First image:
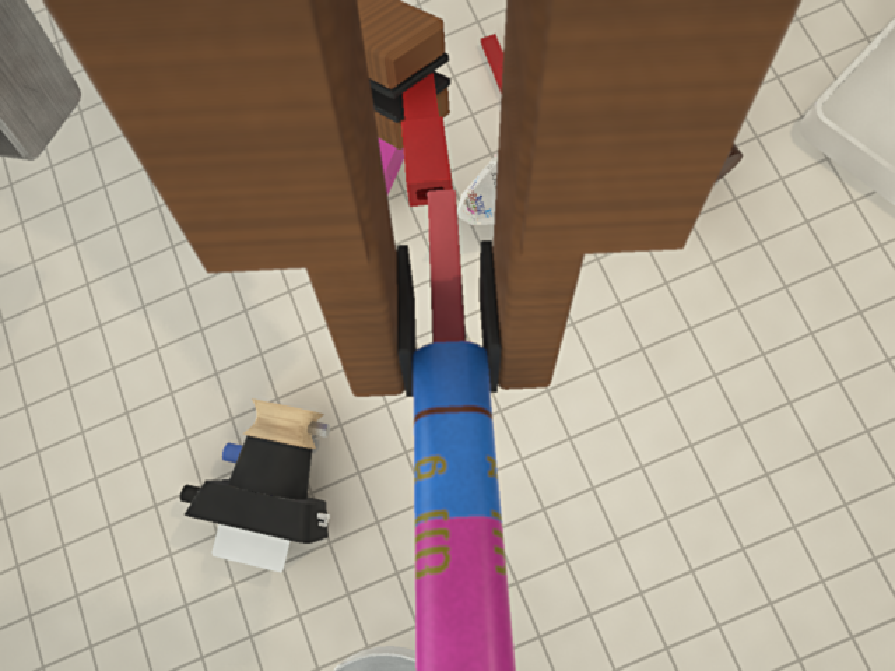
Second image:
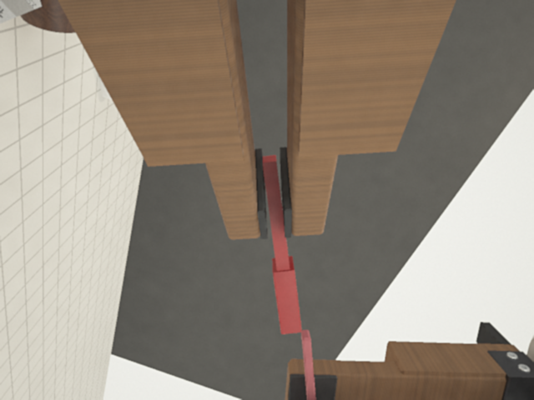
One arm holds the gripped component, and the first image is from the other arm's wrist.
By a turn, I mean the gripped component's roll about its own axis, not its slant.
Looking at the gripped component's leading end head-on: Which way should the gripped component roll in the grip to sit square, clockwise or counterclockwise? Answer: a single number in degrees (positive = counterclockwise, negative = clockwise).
0

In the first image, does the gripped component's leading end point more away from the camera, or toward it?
toward
